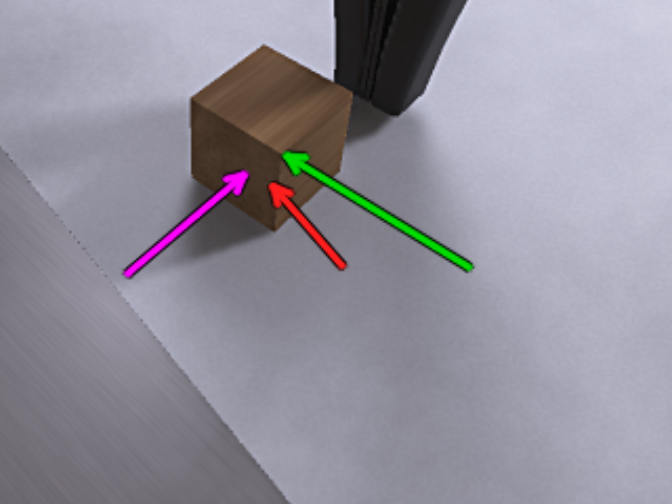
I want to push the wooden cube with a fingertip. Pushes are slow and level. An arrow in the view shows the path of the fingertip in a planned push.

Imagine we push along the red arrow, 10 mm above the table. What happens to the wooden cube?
It slides, and turns clockwise by about 25° (seen from above).
